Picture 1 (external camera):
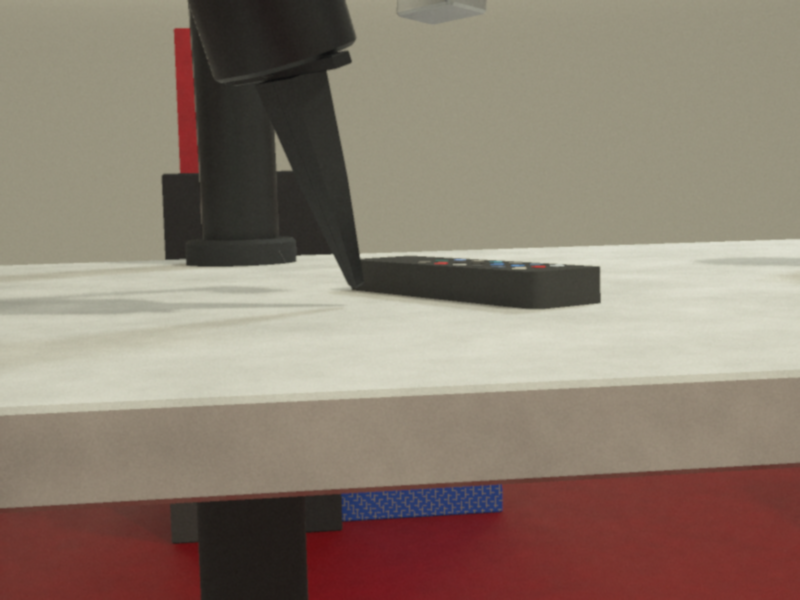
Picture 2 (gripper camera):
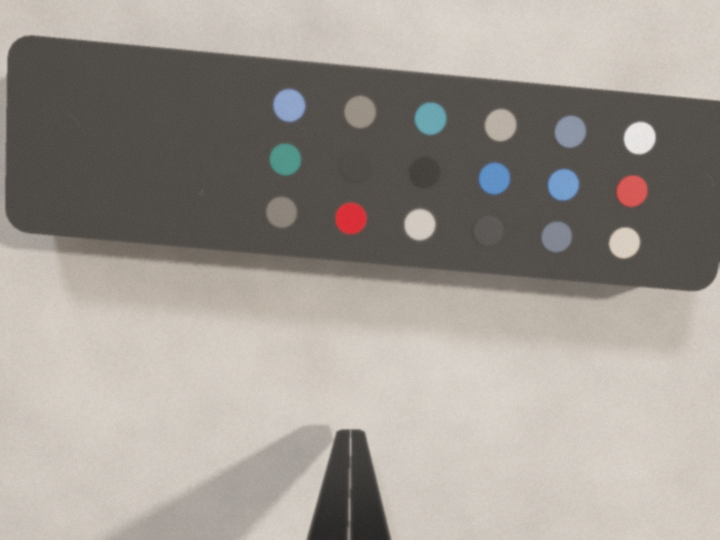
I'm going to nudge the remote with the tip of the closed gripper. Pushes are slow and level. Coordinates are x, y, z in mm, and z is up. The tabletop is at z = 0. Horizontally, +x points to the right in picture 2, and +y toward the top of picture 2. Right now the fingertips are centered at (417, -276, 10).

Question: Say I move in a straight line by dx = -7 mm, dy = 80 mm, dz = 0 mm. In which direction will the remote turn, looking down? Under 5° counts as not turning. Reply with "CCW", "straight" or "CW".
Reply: CW

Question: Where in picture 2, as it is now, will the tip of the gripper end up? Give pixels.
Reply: (320, 116)

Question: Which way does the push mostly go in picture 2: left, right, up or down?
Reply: up

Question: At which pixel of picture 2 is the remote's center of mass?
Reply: (371, 170)
